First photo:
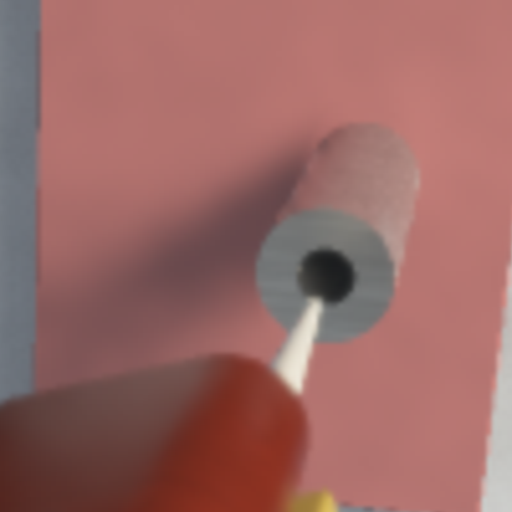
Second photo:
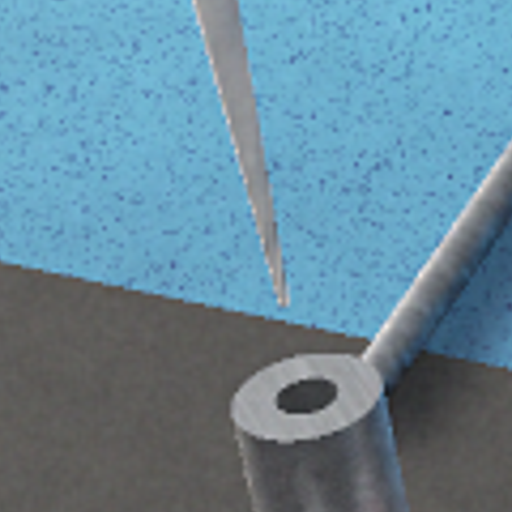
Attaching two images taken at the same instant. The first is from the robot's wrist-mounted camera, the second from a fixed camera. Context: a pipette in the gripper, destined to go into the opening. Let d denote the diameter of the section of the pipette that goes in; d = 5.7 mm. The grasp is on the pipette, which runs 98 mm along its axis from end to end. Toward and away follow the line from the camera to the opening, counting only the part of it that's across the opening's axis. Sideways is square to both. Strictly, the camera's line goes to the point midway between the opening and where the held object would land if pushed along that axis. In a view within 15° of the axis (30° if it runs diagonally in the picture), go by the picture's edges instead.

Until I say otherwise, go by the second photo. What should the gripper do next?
It's lined up and straight, so slide it straight in.
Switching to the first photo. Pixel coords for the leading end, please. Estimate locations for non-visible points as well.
(315, 303)
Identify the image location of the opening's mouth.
(325, 277)
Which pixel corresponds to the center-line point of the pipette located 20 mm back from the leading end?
(291, 358)
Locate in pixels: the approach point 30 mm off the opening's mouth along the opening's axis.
(295, 356)
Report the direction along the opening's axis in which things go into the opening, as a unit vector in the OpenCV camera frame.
[0.00, -0.38, 0.93]
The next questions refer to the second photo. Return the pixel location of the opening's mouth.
(306, 396)
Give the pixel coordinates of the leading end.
(284, 303)
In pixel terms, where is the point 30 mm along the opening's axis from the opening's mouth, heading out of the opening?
(251, 148)
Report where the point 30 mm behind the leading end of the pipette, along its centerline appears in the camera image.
(226, 50)
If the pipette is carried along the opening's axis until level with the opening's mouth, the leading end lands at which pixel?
(305, 396)
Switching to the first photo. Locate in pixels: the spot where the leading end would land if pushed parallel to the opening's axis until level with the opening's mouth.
(326, 275)
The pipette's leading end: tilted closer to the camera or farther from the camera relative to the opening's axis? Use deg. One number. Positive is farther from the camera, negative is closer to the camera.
0
